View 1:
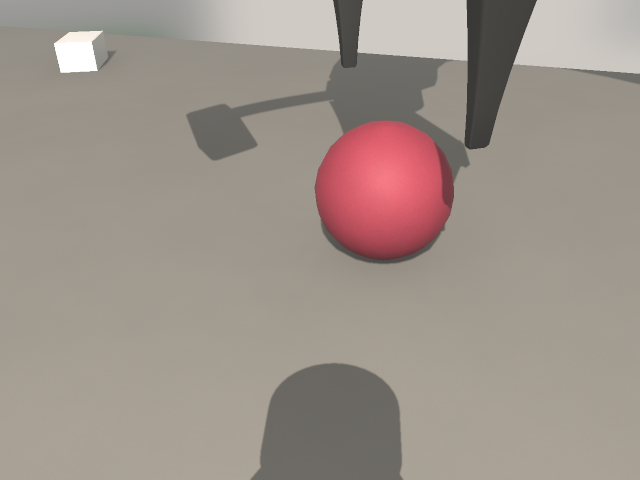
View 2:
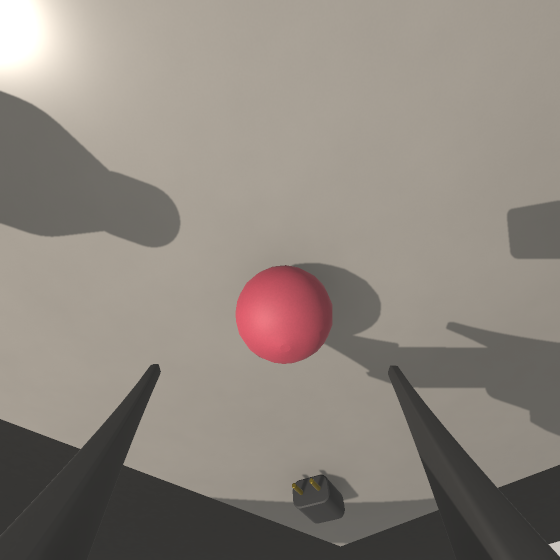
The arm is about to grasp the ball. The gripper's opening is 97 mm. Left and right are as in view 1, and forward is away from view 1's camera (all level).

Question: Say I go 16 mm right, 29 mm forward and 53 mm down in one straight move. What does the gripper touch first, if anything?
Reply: Nothing
